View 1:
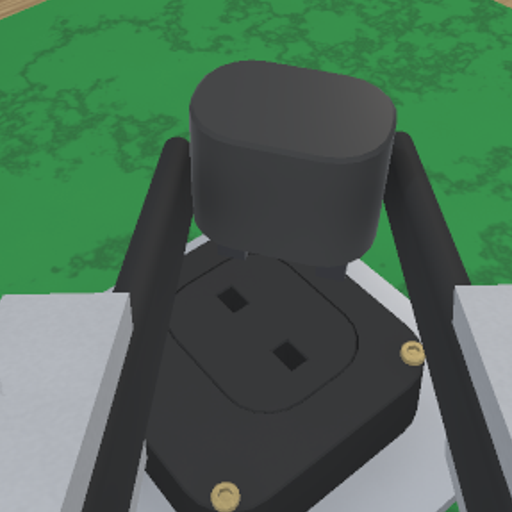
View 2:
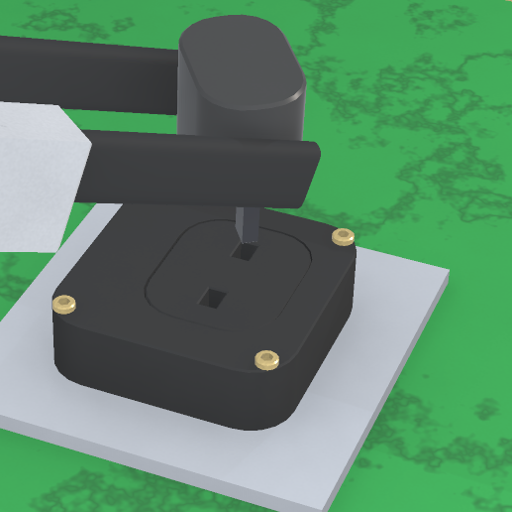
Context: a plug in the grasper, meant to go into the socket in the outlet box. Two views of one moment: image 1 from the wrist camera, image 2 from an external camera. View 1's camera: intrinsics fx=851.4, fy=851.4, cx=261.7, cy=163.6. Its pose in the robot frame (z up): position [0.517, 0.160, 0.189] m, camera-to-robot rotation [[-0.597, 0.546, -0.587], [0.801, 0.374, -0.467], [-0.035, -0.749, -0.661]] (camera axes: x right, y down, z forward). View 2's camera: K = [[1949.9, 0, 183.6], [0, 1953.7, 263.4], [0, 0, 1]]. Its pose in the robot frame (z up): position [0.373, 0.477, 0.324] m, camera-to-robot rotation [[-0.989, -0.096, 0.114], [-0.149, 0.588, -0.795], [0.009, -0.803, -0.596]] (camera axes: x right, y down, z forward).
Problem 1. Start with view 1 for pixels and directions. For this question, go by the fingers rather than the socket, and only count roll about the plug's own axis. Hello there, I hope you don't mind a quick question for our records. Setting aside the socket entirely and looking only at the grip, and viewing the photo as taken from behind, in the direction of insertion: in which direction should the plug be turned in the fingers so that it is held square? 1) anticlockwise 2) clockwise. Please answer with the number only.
1
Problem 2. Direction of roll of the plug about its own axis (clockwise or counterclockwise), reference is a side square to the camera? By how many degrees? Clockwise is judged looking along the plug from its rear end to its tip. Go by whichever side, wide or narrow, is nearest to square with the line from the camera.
Clockwise, 10°
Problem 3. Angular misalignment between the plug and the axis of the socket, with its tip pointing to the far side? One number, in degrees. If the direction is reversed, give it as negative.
1
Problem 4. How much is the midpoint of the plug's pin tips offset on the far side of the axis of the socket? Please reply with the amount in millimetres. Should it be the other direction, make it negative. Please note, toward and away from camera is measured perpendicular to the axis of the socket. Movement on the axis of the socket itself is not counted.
-2.3
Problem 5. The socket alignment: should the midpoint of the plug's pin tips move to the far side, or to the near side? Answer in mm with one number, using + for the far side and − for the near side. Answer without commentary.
2.3
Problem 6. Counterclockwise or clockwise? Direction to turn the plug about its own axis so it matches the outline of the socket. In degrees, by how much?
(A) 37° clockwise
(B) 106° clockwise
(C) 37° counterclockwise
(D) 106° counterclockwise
A
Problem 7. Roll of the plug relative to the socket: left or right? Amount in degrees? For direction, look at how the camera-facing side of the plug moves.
Right, 37°
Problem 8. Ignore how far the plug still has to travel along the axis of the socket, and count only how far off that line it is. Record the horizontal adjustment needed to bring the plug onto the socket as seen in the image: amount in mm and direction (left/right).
5.7 mm left
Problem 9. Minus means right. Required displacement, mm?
5.7 mm
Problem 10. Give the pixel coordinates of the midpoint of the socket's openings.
[259, 326]
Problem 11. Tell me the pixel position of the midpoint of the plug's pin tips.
[282, 263]
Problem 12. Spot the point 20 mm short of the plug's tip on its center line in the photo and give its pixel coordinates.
[286, 198]
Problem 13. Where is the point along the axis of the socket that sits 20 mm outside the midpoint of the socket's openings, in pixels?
[256, 270]
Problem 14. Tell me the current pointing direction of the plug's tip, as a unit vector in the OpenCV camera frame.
[-0.03, 0.73, 0.68]
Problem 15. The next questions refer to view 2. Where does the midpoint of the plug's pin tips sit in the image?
[234, 207]
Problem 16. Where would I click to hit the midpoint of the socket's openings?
[228, 273]
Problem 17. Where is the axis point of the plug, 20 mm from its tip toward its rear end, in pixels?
[238, 142]
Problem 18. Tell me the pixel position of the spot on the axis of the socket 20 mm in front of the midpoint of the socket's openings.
[230, 209]
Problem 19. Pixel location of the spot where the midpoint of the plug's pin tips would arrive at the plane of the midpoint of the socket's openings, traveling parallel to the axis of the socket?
[232, 288]
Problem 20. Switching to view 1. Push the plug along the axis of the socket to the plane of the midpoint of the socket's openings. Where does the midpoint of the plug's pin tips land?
[284, 332]
